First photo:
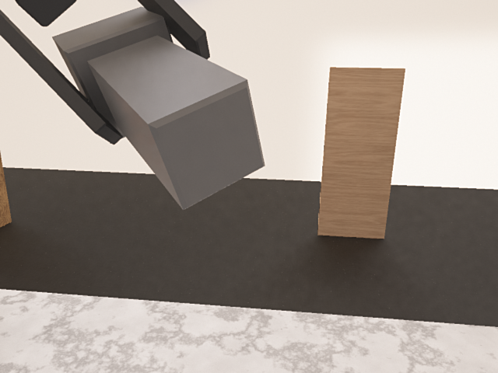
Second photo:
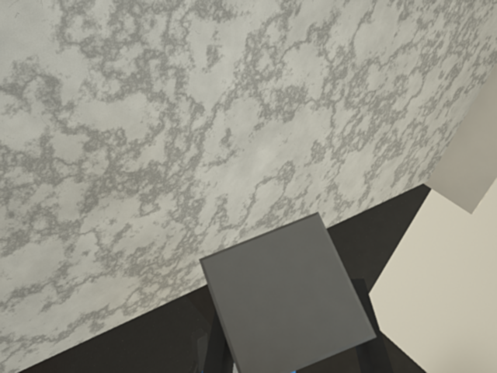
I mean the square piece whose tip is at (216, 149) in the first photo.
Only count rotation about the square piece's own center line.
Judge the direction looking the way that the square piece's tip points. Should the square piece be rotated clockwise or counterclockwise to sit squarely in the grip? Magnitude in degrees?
20 degrees clockwise

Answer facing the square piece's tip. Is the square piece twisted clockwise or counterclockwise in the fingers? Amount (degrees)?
20 degrees clockwise

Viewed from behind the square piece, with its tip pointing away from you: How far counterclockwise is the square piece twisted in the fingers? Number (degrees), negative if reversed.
20

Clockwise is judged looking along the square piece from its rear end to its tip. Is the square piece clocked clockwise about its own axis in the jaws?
No
